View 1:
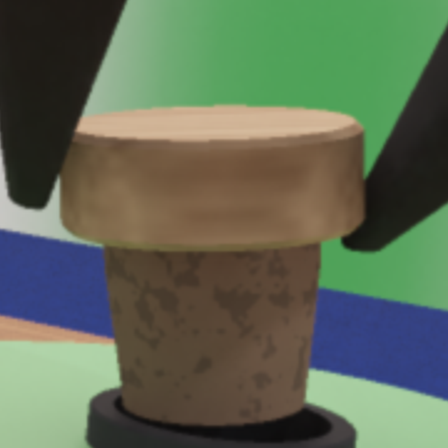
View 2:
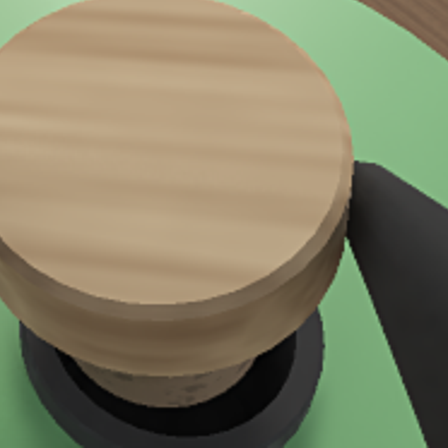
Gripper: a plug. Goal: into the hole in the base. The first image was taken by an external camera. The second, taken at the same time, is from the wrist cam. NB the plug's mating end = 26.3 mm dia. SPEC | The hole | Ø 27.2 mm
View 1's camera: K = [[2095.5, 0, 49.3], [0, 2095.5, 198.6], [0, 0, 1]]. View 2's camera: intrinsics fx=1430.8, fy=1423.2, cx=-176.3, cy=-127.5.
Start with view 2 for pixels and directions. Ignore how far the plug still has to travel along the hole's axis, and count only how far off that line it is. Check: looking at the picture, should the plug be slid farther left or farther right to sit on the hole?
Farther right
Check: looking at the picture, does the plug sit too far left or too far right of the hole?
Too far left
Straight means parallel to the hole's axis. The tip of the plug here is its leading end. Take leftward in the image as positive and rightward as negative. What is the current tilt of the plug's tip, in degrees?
-7°
